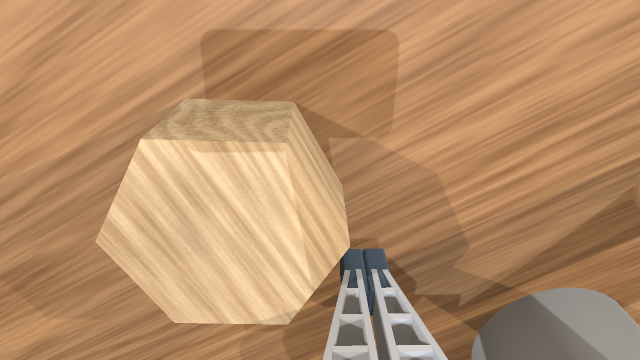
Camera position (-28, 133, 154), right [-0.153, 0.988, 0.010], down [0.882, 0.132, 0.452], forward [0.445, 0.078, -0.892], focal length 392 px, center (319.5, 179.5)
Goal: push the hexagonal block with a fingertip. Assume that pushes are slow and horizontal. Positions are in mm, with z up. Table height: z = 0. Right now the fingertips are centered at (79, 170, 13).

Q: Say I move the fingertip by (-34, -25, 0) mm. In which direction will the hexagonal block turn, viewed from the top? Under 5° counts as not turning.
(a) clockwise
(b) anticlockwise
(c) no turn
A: b

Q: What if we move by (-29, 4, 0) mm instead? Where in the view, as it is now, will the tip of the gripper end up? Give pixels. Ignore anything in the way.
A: (384, 207)

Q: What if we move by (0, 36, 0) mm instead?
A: (440, 270)

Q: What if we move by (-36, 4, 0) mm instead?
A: (389, 192)

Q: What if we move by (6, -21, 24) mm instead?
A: (313, 303)

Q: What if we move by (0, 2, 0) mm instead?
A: (366, 261)
